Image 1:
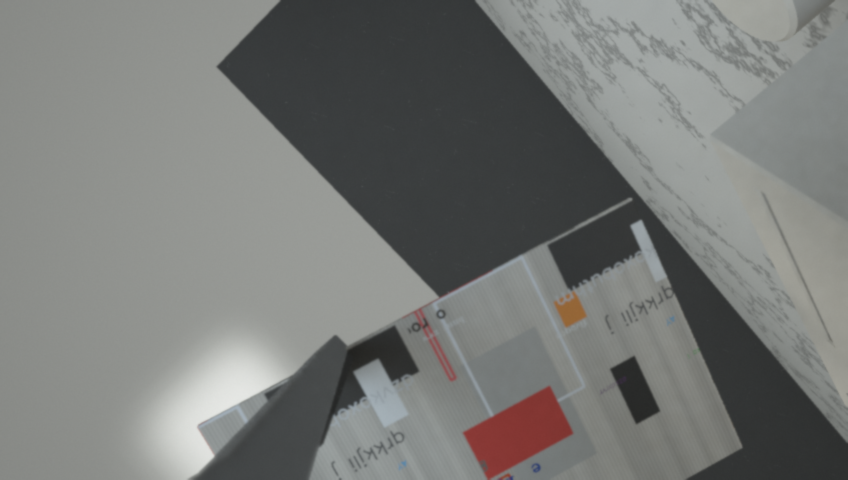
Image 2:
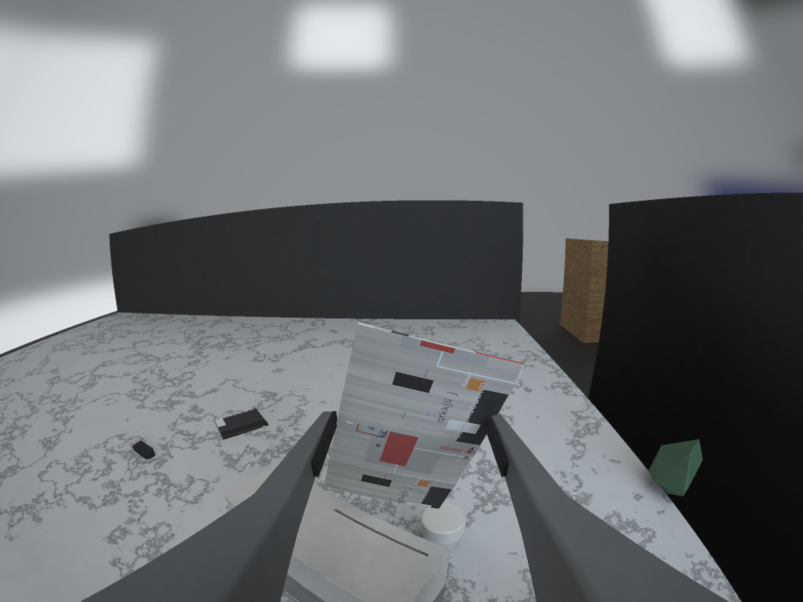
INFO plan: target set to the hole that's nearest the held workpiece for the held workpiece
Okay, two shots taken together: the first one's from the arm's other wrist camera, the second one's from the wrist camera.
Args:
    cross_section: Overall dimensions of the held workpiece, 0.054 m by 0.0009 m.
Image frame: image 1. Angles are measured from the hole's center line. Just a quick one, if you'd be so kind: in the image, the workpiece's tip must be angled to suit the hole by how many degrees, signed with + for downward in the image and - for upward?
-8°
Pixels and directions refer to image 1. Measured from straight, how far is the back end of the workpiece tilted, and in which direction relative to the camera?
17°, toward the camera
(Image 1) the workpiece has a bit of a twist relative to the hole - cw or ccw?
ccw
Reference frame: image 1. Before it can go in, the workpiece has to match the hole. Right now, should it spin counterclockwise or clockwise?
clockwise
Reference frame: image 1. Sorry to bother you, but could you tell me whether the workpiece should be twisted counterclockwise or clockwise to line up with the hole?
Clockwise
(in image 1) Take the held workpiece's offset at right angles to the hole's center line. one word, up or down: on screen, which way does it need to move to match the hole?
down
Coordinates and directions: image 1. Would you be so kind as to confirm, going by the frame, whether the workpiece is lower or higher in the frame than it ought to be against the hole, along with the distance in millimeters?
Higher, 5 mm
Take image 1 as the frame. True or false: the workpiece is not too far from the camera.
False
